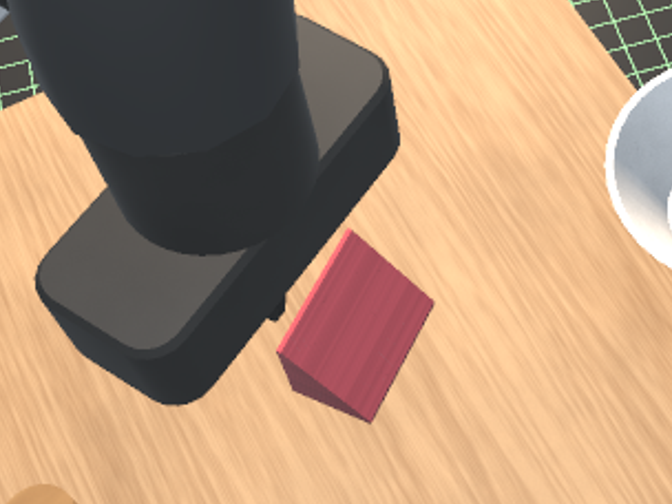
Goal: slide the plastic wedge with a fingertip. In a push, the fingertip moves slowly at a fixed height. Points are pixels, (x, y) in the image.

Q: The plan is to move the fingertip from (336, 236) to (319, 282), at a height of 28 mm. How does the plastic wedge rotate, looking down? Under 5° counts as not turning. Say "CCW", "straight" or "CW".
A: straight
